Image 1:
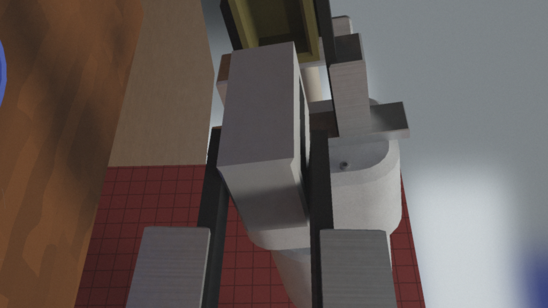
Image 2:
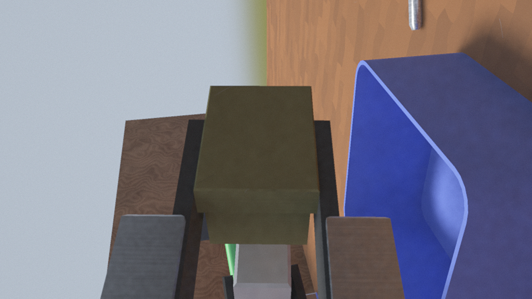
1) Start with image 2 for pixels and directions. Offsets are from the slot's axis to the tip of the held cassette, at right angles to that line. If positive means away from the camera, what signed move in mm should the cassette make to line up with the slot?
+3 mm
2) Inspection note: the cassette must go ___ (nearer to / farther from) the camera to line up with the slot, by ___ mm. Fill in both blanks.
Farther from, 3 mm
